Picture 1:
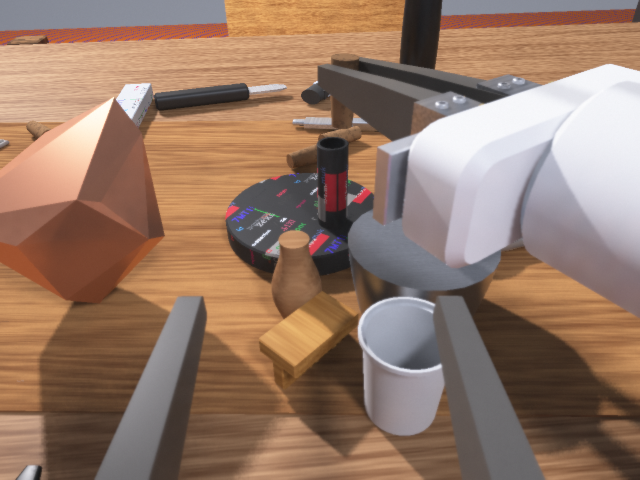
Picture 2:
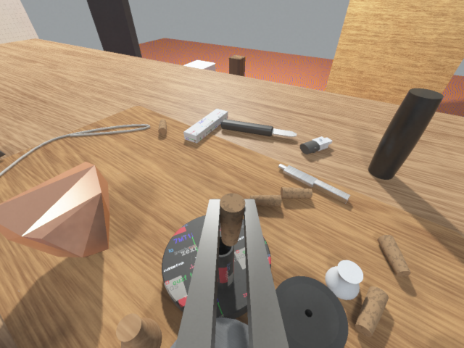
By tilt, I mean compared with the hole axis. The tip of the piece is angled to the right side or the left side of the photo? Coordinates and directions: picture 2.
It is angled to the left side.

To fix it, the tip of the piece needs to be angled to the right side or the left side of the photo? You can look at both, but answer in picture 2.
It needs to be angled to the right side.

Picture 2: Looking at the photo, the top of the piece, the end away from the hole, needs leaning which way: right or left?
left

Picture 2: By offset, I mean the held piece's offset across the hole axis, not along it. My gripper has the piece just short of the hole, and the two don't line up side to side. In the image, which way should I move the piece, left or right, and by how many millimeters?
Left, 5.3 mm

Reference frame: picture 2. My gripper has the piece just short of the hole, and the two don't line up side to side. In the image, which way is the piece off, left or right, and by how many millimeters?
Right, 5.3 mm
